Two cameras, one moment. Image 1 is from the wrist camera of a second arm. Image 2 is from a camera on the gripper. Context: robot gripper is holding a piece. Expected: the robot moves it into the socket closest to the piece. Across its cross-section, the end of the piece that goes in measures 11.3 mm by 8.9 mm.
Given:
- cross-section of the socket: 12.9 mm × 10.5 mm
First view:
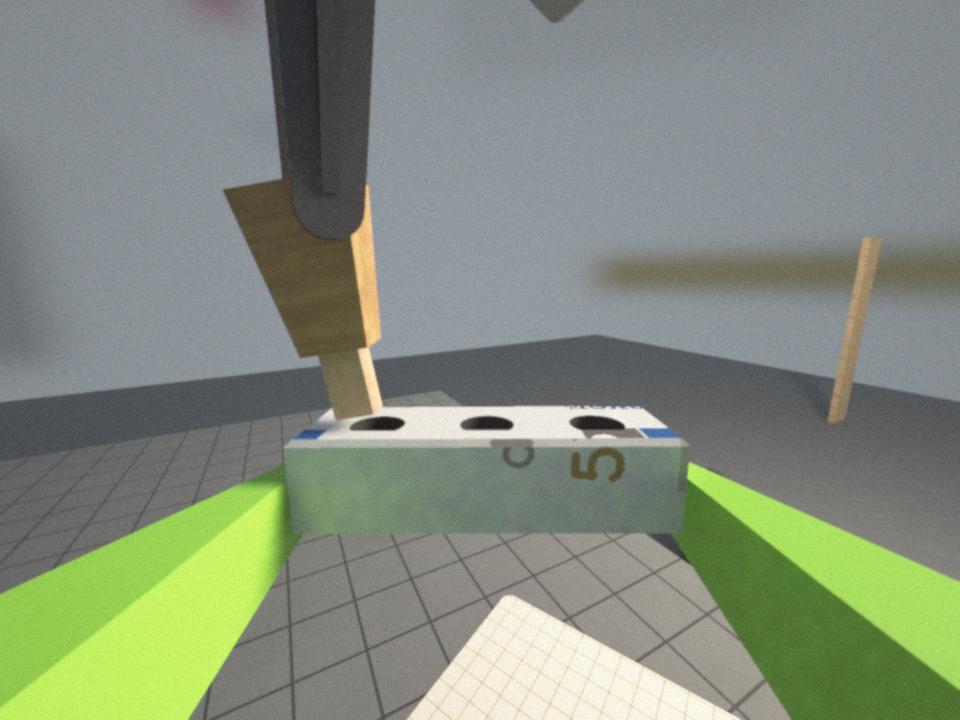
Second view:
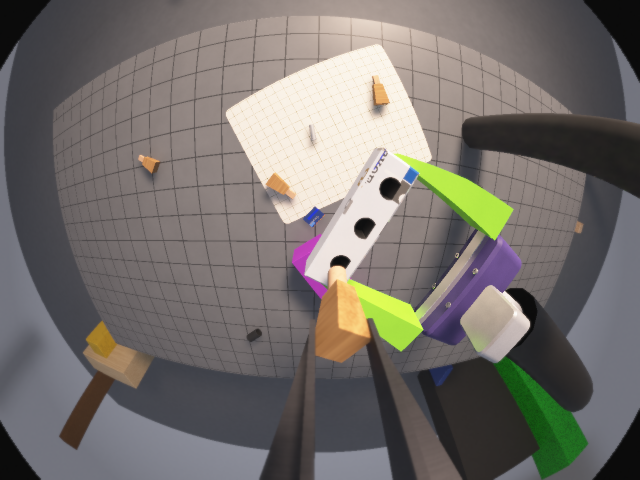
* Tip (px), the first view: (359, 412)
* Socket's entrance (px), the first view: (377, 424)
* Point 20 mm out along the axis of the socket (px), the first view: (373, 344)
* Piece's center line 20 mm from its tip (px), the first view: (339, 333)
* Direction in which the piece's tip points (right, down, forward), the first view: [0.16, 0.96, 0.24]
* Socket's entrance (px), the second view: (340, 264)
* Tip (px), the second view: (337, 273)
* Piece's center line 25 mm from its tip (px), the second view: (338, 303)
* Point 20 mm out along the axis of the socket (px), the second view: (343, 282)
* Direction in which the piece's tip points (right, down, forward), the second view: [0.04, -0.53, 0.85]
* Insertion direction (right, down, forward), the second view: [0.03, -0.38, 0.92]
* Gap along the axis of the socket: 3 mm
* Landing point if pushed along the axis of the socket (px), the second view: (336, 270)
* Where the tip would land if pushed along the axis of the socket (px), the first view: (360, 424)

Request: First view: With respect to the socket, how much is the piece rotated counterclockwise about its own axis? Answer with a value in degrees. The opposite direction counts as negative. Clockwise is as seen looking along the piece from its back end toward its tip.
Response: -0.4

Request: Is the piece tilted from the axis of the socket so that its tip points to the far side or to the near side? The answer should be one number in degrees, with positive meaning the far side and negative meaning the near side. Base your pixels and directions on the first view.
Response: 1.3

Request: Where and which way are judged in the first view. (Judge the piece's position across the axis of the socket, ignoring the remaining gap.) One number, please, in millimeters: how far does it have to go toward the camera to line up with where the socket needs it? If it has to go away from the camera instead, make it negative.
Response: +1 mm

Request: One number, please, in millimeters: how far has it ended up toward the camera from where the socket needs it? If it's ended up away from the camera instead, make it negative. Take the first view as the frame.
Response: -1 mm

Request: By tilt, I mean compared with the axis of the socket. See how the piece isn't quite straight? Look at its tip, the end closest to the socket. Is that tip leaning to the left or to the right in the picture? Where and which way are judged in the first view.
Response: Right

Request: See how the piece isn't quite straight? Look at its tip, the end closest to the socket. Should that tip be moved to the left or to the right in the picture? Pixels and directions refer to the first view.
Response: Left

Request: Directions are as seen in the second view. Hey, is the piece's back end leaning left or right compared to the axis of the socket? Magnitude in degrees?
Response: 2.1 deg left
